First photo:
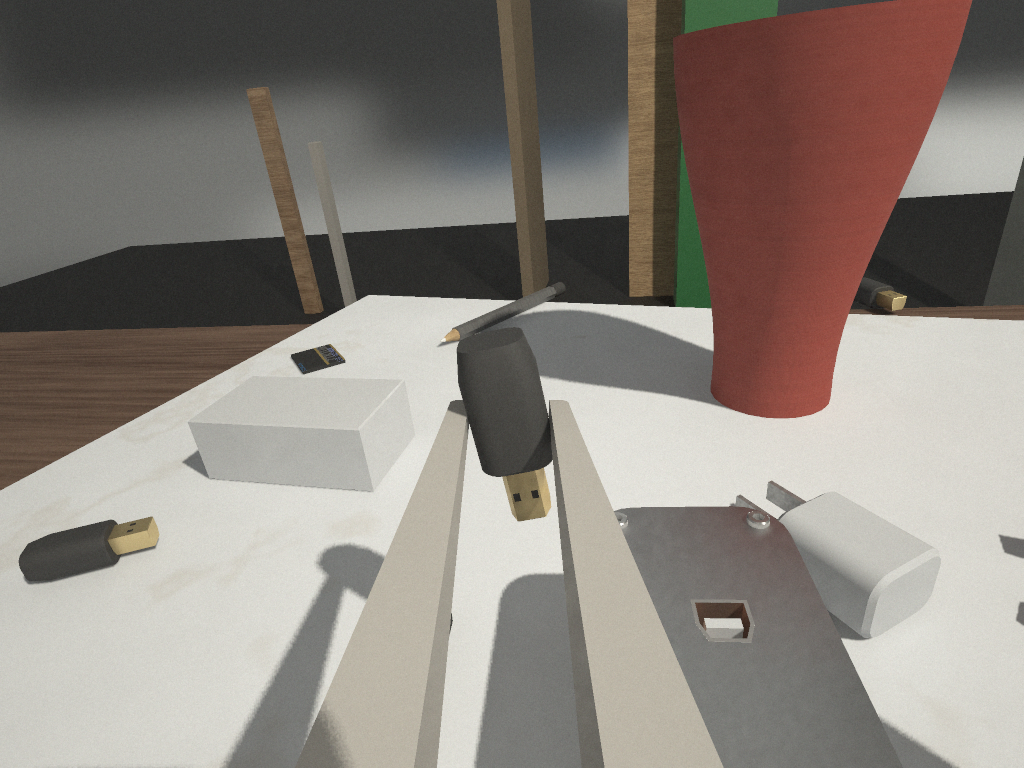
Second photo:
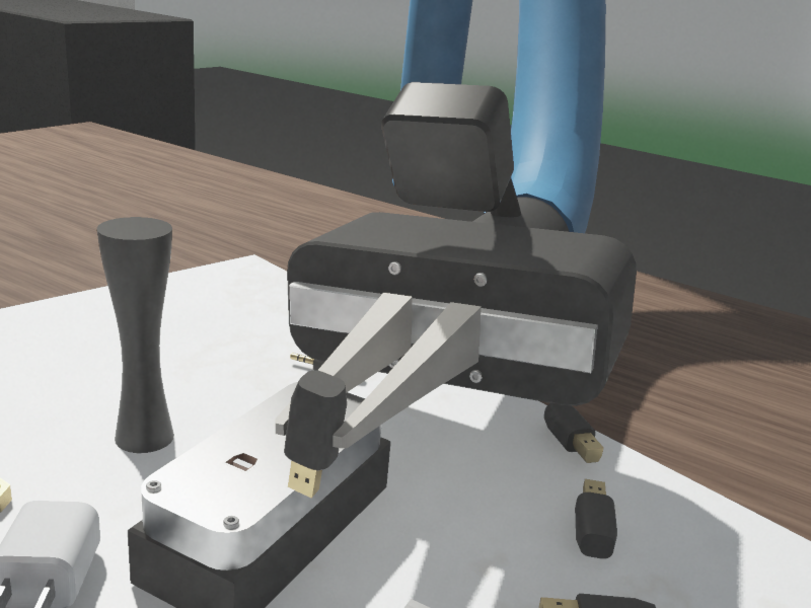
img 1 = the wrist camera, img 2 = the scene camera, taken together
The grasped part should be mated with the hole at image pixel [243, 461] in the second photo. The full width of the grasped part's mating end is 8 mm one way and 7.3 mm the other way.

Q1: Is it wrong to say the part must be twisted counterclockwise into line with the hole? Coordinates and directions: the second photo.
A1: Yes
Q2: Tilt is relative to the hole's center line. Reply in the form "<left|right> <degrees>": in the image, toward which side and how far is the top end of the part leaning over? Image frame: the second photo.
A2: right 5
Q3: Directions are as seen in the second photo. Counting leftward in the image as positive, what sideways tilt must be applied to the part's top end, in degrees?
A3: 5°
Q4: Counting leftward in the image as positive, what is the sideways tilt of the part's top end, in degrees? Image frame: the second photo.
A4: -5°
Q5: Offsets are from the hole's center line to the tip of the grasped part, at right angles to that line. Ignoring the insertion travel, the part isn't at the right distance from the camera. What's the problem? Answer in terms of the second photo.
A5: It's too close to the camera.
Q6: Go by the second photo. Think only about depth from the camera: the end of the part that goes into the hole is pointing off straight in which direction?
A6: Away from the camera
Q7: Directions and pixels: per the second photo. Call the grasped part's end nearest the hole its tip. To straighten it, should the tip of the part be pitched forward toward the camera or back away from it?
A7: The tip should be pitched forward toward the camera.
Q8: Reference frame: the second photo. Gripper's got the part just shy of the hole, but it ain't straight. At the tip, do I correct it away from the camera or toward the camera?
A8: Toward
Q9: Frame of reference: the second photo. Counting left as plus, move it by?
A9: 19.3 mm
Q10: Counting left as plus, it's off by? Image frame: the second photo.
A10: -19.3 mm
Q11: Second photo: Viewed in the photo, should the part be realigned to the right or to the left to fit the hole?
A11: Left
